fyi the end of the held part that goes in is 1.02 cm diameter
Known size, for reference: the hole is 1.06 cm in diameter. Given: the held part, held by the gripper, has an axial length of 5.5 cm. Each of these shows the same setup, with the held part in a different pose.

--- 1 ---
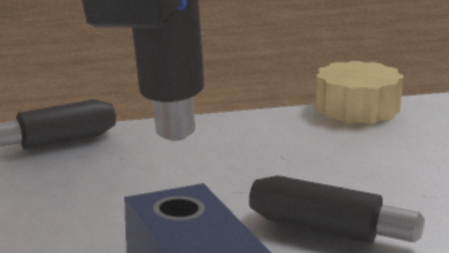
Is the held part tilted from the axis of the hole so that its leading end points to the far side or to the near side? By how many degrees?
far side, 8°

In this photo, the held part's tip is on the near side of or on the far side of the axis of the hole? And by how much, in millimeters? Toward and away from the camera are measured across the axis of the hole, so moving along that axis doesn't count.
near side, 1.5 mm

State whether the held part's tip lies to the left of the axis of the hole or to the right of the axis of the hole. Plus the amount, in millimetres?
left, 0.6 mm
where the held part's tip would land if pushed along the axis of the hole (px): (176, 210)
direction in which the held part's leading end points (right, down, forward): [0.16, 0.85, 0.50]

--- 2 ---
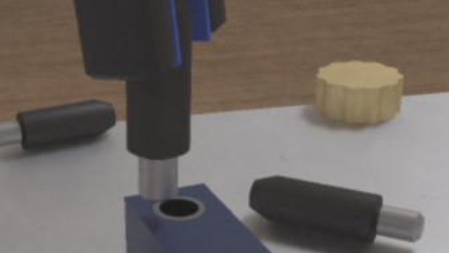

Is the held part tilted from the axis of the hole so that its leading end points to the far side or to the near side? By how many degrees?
near side, 2°

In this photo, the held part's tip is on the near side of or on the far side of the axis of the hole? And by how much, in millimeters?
near side, 4.7 mm

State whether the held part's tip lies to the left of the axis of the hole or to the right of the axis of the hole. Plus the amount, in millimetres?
left, 5.4 mm
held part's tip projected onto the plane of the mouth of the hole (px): (158, 216)
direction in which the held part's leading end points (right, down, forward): [0.05, 0.94, 0.35]

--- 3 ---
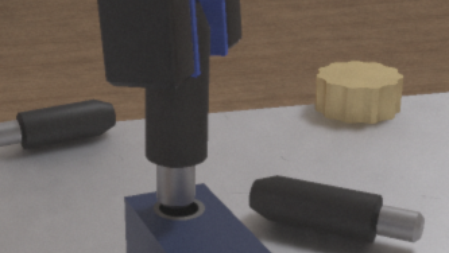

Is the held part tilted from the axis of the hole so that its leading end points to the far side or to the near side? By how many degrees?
near side, 1°

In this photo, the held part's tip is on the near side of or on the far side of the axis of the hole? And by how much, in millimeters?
far side, 1.1 mm

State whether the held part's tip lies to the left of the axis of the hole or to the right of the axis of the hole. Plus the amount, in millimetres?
left, 0.8 mm
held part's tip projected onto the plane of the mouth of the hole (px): (175, 205)
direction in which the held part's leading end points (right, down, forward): [0.06, 0.93, 0.37]

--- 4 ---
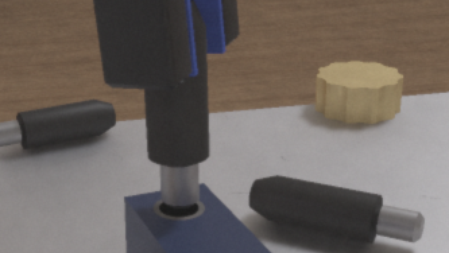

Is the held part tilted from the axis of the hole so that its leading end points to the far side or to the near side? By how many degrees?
near side, 3°

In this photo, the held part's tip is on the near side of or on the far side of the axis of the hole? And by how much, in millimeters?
far side, 1.4 mm

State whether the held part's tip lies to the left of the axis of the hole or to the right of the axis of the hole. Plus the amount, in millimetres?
right, 0.4 mm
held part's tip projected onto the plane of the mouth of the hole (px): (180, 205)
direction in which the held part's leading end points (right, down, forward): [0.10, 0.94, 0.33]

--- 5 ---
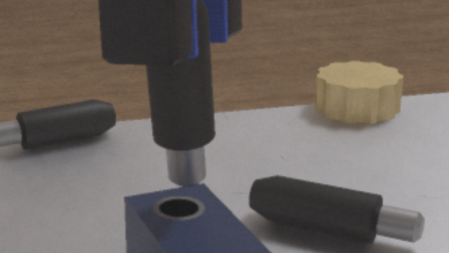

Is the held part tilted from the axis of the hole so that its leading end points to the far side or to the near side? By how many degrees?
far side, 6°

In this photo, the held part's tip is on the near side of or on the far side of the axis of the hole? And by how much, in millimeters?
far side, 4.7 mm

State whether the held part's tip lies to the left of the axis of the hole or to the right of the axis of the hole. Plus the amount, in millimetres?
right, 2.3 mm
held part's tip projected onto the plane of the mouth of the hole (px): (187, 199)
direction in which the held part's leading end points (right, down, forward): [0.15, 0.87, 0.47]

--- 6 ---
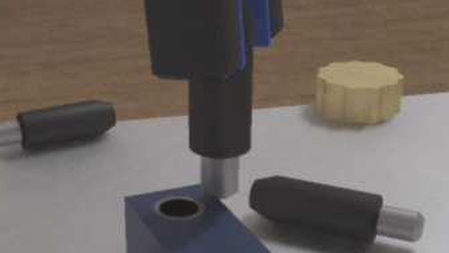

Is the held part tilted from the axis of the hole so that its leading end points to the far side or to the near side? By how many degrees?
0°

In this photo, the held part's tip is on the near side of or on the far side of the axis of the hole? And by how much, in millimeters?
far side, 5.6 mm

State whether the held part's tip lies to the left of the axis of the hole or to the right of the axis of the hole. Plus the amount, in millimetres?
right, 10.6 mm
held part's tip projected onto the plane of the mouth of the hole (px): (219, 198)
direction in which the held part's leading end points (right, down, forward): [0.08, 0.92, 0.38]

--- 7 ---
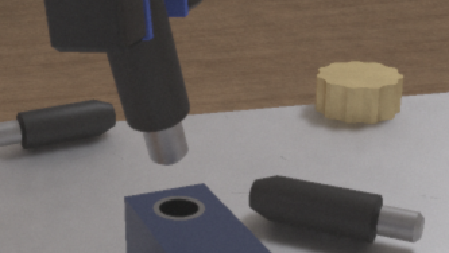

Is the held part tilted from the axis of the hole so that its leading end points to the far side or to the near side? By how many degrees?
far side, 12°

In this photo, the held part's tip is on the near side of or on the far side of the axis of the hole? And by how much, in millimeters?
near side, 4.1 mm

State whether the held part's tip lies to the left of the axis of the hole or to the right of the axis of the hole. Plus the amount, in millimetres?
left, 2.1 mm
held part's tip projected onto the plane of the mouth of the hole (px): (170, 215)
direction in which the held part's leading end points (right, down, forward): [0.30, 0.80, 0.52]

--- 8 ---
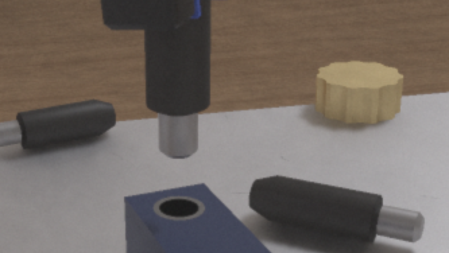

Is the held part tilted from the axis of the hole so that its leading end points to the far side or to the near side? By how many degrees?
0°

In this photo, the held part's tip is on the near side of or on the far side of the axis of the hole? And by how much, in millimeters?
0.0 mm

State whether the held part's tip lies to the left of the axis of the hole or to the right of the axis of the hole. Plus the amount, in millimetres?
0.0 mm
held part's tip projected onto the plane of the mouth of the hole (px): (179, 207)
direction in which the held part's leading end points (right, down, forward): [0.08, 0.92, 0.38]
